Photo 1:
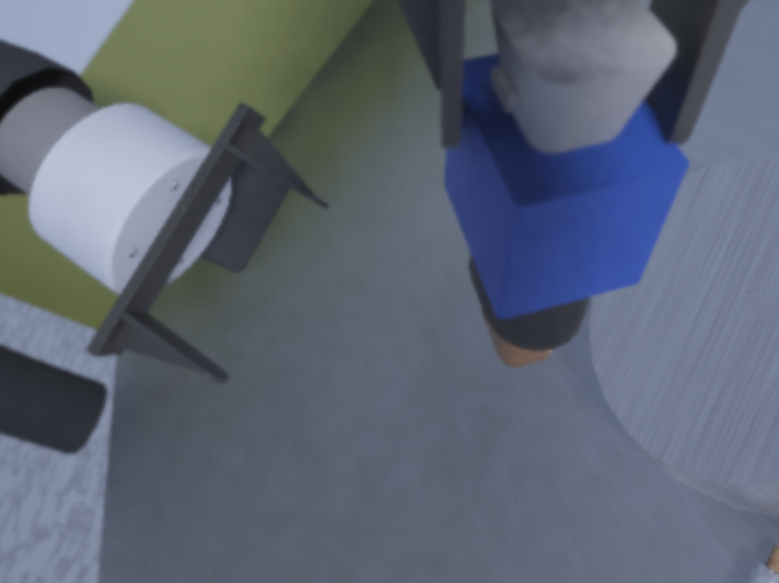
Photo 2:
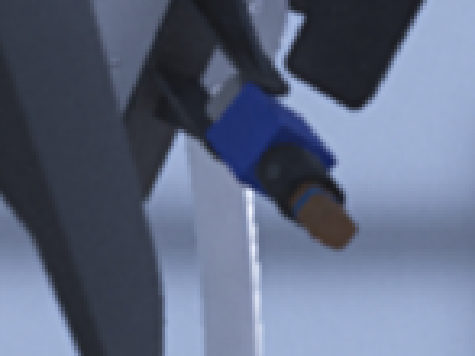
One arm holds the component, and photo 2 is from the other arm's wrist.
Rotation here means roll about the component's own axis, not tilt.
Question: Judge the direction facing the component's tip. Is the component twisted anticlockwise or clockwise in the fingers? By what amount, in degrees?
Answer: Clockwise, 16°
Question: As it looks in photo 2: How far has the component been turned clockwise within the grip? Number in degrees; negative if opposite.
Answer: 16
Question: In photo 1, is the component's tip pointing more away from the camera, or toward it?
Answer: Away
